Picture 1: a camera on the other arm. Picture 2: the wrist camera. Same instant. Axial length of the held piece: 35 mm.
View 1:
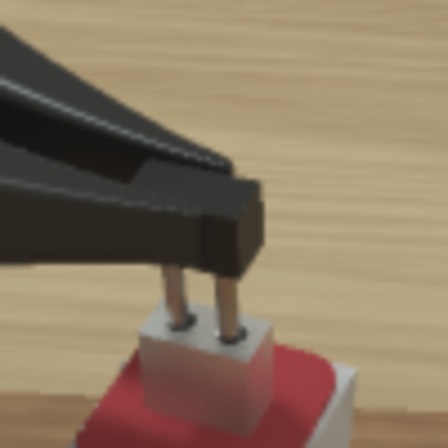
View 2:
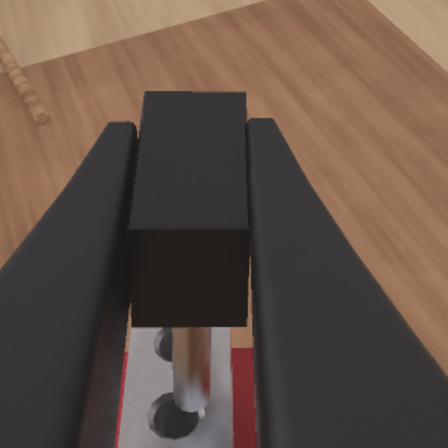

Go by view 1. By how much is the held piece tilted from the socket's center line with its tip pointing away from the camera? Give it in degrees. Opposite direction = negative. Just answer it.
1

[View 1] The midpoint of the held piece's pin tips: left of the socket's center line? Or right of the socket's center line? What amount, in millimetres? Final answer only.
0 mm

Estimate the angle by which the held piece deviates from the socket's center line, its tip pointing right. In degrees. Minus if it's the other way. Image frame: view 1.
2

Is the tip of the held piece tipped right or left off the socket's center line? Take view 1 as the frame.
Right

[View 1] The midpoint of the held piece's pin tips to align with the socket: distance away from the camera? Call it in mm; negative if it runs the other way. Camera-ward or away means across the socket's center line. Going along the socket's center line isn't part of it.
2

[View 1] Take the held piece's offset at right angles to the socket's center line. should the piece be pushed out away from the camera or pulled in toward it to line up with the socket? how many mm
pushed out away from the camera, 2 mm

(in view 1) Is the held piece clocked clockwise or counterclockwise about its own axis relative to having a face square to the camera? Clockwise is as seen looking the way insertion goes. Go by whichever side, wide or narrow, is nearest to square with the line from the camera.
Clockwise
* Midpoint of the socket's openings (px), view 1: [205, 327]
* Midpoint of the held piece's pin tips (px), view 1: [203, 324]
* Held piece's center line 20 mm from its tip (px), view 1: [196, 249]
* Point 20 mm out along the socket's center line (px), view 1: [202, 252]
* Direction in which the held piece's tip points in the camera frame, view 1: [0.07, 0.64, 0.76]
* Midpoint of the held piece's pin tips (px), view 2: [193, 358]
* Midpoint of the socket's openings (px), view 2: [177, 376]
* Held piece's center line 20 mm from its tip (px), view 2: [192, 248]
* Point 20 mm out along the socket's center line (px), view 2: [170, 267]
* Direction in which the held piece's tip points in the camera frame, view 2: [-0.04, 0.87, 0.50]
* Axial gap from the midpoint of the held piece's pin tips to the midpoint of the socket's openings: 3 mm
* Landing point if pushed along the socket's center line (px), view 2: [194, 372]
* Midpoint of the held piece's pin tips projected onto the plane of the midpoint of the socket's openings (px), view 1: [204, 334]

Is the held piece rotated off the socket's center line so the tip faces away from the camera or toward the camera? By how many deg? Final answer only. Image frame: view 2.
Away, 1°

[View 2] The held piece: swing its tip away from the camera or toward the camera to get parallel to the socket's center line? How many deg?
Toward, 1°

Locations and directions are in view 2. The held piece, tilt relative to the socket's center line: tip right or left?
Left

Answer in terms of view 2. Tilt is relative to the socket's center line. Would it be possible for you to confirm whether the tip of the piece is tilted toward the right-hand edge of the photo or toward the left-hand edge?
It is tilted toward the left-hand edge.
